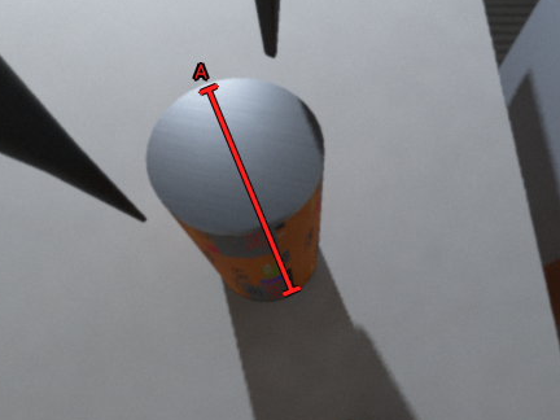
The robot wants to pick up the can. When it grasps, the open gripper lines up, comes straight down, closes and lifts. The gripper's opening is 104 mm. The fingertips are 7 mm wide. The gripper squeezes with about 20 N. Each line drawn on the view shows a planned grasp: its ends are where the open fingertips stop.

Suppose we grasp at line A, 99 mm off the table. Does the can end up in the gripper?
Yes.
